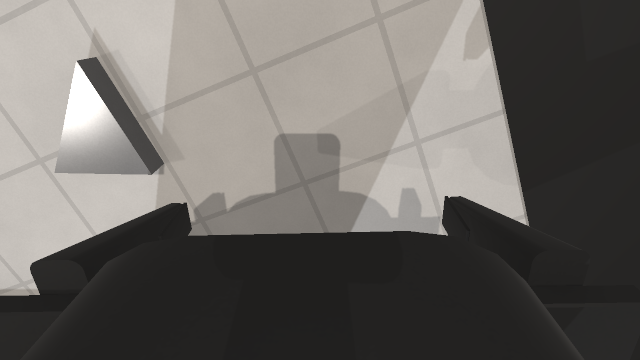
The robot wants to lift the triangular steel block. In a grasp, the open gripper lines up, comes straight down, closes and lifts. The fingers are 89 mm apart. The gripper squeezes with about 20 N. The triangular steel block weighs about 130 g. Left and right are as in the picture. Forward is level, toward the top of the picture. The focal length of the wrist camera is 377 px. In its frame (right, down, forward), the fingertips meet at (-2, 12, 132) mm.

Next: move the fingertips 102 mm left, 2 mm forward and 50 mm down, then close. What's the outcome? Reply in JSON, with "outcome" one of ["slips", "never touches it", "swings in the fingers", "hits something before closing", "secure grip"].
{"outcome": "secure grip"}

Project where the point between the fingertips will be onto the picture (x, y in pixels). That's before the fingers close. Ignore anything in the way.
(103, 155)

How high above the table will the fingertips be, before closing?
8 mm
